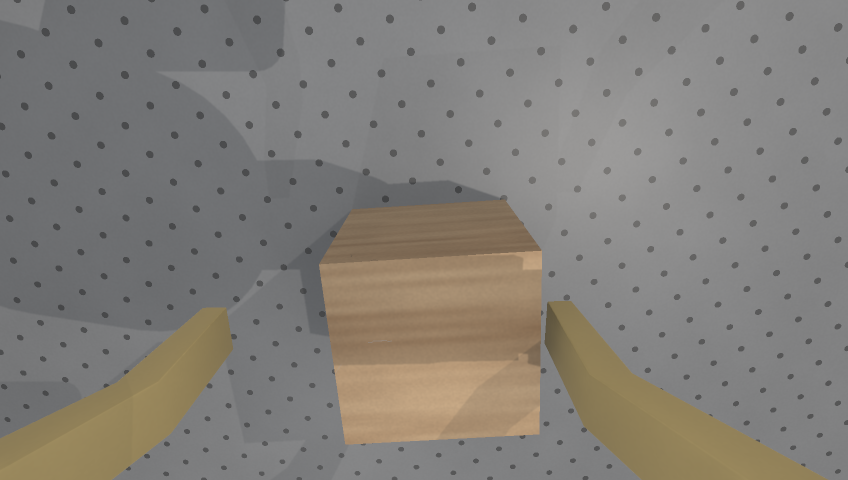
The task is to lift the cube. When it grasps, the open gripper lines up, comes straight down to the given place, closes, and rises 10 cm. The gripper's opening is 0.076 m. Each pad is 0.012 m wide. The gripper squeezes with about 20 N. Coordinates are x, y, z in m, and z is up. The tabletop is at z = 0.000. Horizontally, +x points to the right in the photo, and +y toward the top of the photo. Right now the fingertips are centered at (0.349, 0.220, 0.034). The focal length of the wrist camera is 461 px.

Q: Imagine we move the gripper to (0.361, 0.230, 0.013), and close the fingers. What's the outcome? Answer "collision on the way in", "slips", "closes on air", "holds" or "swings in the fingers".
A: holds
